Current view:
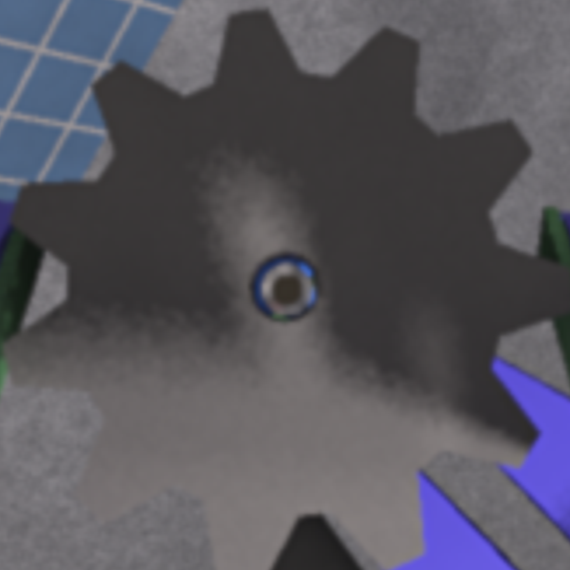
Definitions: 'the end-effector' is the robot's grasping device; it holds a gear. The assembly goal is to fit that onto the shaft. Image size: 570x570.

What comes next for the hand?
It's lined up and straight, so slide it straight on.
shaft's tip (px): (287, 289)
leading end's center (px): (285, 288)
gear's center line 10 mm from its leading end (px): (285, 287)
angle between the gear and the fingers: 38.0 degrees
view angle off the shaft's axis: 1.0 degrees
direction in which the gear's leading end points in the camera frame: [0.02, 0.17, 0.98]
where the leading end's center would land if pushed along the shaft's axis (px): (287, 290)
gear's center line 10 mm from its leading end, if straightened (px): (283, 287)
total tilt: 0.7 degrees
